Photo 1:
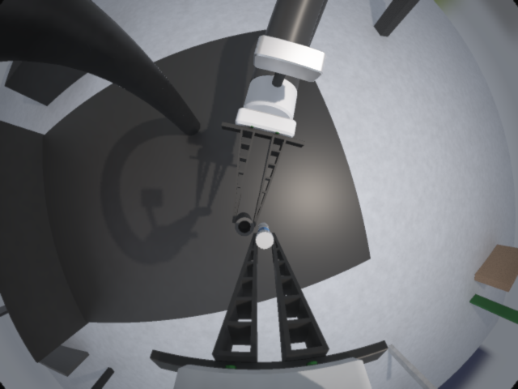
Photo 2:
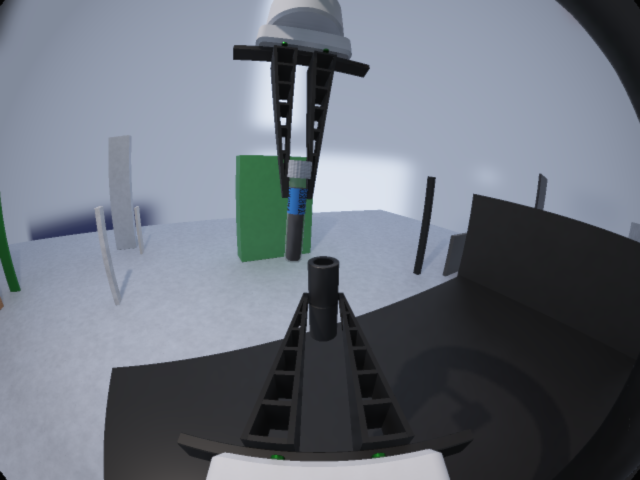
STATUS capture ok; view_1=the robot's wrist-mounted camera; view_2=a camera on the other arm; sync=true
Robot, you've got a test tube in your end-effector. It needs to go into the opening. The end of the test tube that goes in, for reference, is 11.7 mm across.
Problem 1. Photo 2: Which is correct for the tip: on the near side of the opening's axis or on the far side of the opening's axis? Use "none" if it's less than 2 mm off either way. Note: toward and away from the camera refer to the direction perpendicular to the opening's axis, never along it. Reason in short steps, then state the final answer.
Tip at (292, 259), opening at (323, 261)
Gap along the axis ≈ 2.9 mm
Pushed straight in, it lands at (293, 263)
Its miss has a component of 1.7 px to the near side
Scale that way ≈ 0.54 px/mm
Offset = 1.7 / 0.54 = 3.1 mm
=> Near side
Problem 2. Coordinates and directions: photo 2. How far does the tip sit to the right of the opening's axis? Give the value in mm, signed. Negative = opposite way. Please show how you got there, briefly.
Tip at (292, 259), opening at (323, 261)
Gap along the axis ≈ 2.9 mm
Pushed straight in, it lands at (293, 263)
Its miss has a component of 30.4 px left
Scale that way ≈ 1.45 px/mm
Offset = 30.4 / 1.45 = 21.0 mm
=> -21.0
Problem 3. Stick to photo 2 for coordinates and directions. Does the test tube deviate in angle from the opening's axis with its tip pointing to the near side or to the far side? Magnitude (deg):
1 degree to the near side
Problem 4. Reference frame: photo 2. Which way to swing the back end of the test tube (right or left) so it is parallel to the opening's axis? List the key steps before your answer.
Tip at (292, 259)
50 mm back along its center line: (298, 185)
If it were straight, that would be at (290, 185)
The difference has a component of 7.8 px right
At about 1.58 px/mm, that's 7.8 / 1.58 = 4.9 mm
Its back end leans asin(4.9 / 50) = 6° that way, so its tip points left
=> Left
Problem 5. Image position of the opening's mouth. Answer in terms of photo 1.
(244, 226)
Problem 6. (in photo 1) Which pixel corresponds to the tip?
(263, 227)
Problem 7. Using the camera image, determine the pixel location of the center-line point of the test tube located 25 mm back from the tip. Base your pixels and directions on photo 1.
(263, 231)
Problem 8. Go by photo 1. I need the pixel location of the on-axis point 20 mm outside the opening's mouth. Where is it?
(245, 230)
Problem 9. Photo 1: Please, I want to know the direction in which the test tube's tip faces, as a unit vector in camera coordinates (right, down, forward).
[0.01, 0.01, 1.00]
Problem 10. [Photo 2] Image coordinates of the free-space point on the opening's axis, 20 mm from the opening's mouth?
(323, 233)
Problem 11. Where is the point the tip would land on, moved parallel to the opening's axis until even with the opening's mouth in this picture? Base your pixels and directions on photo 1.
(262, 226)
